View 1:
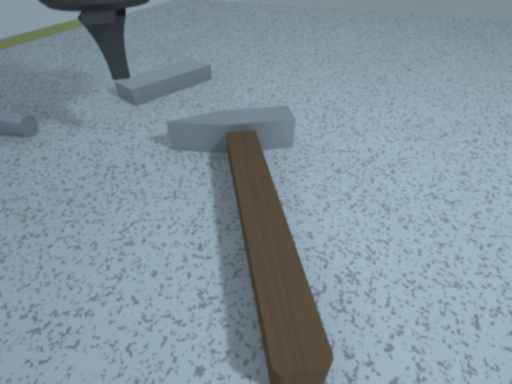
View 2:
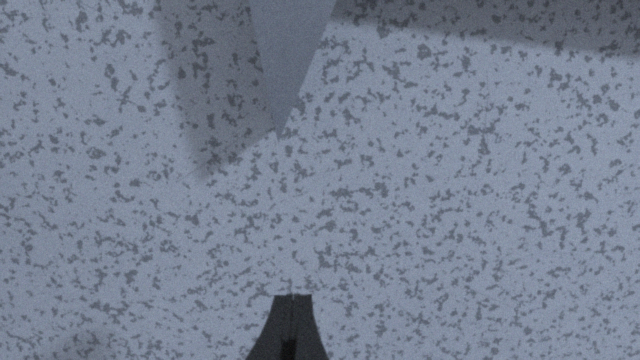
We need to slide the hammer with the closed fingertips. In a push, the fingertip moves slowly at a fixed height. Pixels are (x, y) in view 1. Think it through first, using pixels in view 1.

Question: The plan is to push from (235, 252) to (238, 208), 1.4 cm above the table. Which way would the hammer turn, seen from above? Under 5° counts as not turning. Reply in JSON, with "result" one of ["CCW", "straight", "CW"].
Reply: Center of mass: (244, 136)
Looking along the push, its line passes 0.1 cm left of the center of mass.
That leaves almost no lever to turn it.
Answer: {"result": "straight"}
